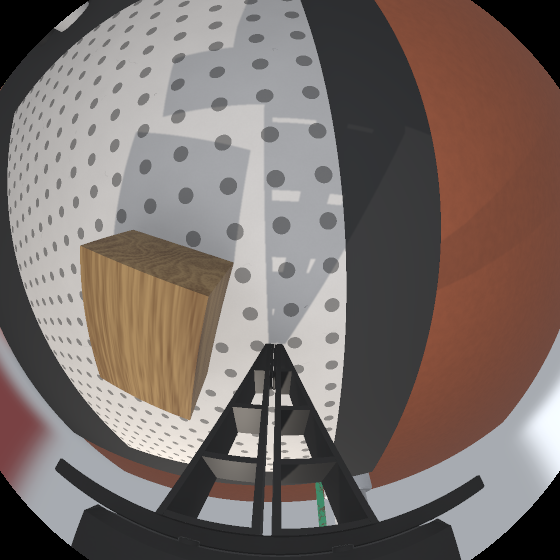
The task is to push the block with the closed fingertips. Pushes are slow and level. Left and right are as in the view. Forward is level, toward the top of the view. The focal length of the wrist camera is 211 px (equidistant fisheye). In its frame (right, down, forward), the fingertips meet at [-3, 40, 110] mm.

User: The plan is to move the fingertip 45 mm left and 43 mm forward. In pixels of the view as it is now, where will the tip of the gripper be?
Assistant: [181, 278]

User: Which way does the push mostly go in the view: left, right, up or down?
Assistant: left

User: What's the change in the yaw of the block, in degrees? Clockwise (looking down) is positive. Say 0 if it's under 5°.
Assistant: -38

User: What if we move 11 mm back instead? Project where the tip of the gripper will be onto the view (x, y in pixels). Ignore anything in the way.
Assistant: [274, 367]

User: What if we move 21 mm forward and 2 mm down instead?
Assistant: [273, 318]
